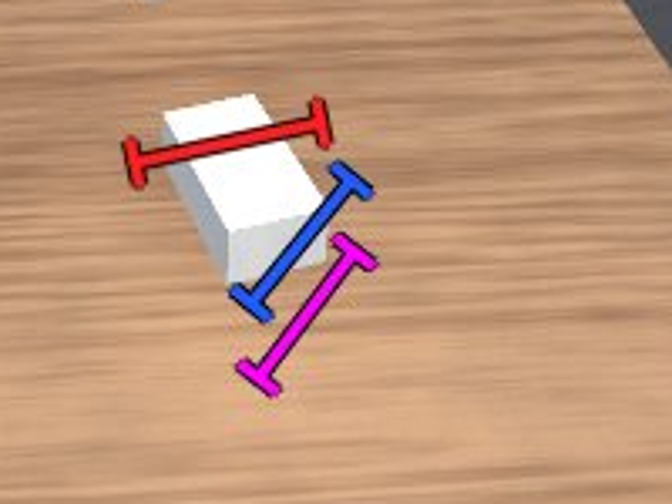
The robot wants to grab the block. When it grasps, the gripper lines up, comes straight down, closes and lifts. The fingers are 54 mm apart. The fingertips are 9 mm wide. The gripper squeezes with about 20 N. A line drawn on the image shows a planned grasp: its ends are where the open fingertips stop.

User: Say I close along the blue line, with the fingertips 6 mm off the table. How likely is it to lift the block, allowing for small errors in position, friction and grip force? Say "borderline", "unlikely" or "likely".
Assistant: unlikely
